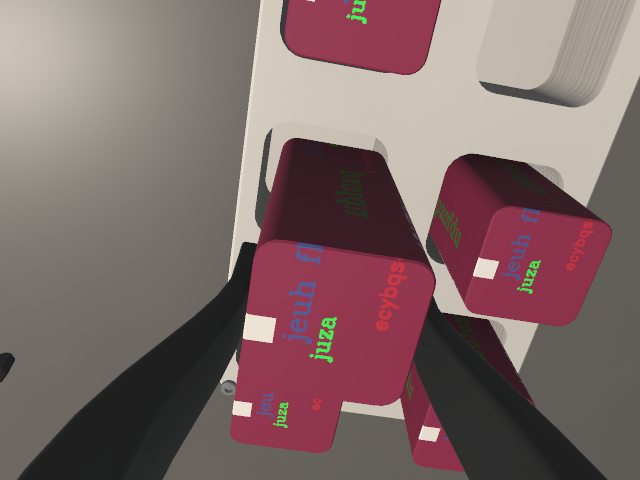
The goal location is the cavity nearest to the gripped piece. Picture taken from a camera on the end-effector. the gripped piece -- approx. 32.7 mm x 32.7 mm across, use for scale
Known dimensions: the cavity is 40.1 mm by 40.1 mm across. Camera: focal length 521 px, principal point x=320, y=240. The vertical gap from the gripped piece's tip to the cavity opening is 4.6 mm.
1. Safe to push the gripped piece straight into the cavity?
Yes. It's lined up and straight, so push it straight in.
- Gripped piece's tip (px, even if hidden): x=327, y=193
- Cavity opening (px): x=320, y=188
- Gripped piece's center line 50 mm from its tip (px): x=330, y=264
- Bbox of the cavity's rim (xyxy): [251, 117, 393, 252]
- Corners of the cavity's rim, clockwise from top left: x=267, y=117, x=393, y=139, x=367, y=252, x=251, y=234
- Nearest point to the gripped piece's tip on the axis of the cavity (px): x=320, y=193
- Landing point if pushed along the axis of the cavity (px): x=327, y=189
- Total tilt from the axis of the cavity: 0°
